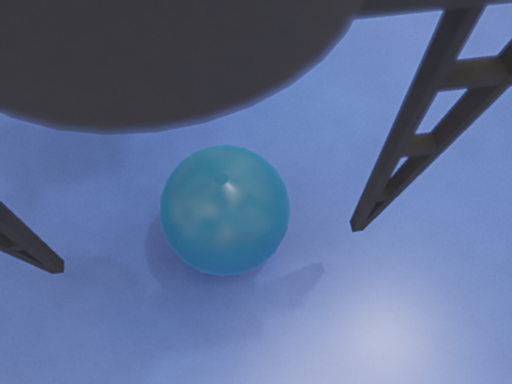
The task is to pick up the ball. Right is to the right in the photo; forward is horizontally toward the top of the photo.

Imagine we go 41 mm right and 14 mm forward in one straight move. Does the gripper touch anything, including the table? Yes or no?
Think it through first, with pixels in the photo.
Path of the gripper's tip: [210, 246] to [327, 209]
Height above the table: 32 mm to 32 mm
After 36 mm, a finger hits the ball at [167, 228].
Answer: Yes
